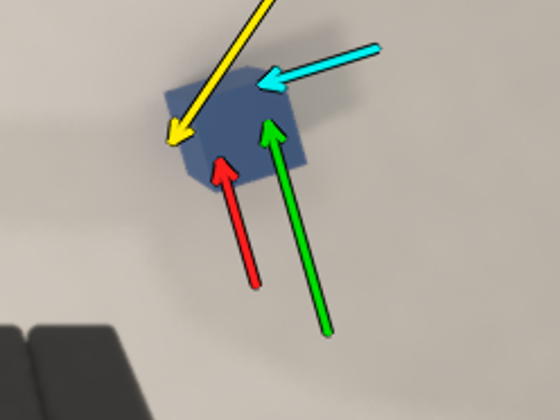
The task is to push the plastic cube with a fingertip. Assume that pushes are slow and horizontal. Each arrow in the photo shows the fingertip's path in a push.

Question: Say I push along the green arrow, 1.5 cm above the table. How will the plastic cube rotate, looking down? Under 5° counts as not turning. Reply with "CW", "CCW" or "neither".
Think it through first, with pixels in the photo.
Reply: The push goes from [327, 332] to [268, 124].
In the photo, it goes mostly up.
The center of mass is at [232, 126]. Projected to the push's height, it's at [238, 129].
The push's line passes right of the center of mass.
Pushing up, right of the center of mass, turns it counterclockwise.
Answer: CCW
